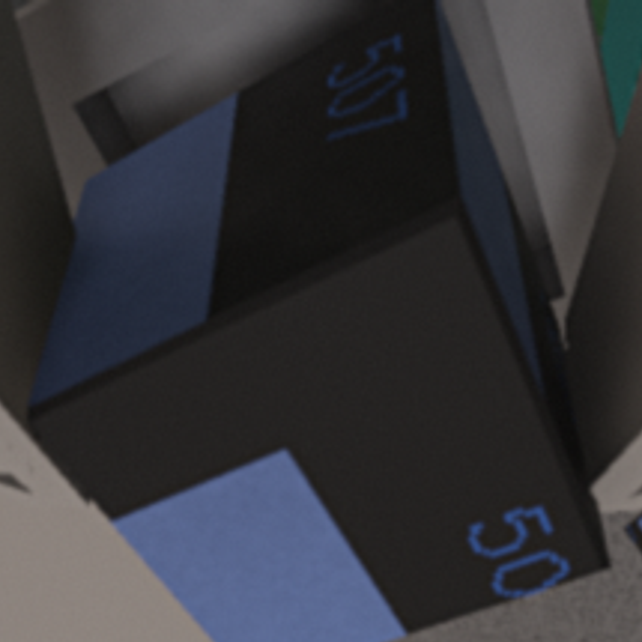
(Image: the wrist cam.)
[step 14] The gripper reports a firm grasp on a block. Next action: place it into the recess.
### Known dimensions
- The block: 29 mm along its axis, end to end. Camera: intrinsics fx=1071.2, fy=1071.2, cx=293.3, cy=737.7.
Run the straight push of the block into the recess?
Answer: No. Roll the block 3° clockwise, as seen from its tail end. Then slide it straight in.

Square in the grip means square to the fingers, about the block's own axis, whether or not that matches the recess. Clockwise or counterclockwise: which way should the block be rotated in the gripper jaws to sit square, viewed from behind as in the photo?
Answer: Clockwise

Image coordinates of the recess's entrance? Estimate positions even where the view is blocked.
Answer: (334, 206)

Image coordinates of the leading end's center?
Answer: (335, 254)

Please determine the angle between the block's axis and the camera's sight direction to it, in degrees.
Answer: 29°

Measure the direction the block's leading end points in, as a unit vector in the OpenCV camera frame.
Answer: [0.03, -0.80, 0.60]

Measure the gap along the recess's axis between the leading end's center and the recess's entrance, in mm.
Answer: 7.2 mm

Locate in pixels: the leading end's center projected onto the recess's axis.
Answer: (334, 252)

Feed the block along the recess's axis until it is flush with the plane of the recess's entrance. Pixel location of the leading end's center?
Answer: (335, 208)

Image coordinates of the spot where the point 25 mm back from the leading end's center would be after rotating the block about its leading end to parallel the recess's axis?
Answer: (333, 456)

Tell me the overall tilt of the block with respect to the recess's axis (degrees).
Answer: 0°
